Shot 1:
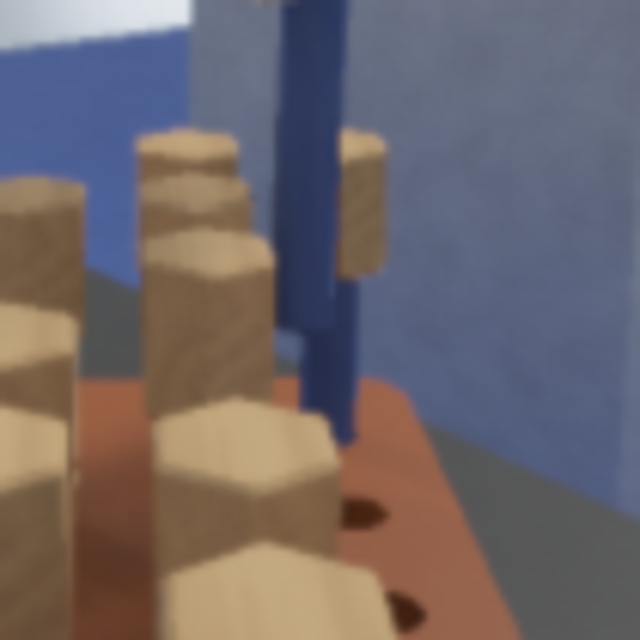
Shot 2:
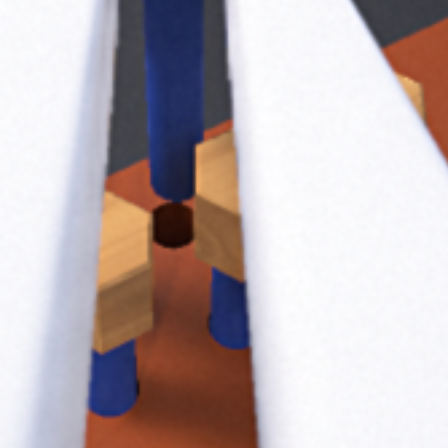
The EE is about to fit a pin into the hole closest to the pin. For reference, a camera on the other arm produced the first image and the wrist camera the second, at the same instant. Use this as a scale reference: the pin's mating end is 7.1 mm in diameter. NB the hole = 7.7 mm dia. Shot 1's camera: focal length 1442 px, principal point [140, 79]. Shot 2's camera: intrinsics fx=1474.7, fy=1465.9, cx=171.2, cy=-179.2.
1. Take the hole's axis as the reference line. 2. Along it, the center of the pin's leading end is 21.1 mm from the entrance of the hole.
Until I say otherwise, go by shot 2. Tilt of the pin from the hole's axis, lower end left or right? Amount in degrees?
1° right

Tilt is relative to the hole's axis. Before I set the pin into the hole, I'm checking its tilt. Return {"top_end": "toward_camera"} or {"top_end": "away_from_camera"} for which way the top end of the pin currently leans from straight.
{"top_end": "away_from_camera"}

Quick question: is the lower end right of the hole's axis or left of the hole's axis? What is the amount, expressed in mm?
0.5 mm right

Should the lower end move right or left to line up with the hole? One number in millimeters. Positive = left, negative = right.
0.5

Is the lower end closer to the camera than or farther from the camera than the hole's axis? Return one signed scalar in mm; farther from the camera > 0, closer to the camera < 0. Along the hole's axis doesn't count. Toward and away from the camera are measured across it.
-6.5

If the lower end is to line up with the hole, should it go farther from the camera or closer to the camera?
farther
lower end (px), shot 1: [299, 323]
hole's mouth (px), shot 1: [353, 512]
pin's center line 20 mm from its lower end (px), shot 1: [308, 144]
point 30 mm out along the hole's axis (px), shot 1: [359, 252]
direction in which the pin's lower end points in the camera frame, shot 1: [-0.02, 0.98, 0.21]
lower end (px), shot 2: [177, 181]
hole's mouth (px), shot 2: [173, 225]
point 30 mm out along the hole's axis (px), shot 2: [173, 99]
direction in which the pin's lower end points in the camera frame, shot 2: [0.01, 0.75, 0.66]
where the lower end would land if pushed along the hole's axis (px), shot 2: [176, 265]
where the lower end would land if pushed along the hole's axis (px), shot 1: [296, 501]

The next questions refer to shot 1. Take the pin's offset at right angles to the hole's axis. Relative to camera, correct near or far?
Near

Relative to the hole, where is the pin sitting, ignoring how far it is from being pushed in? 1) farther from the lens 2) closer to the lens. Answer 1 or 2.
1
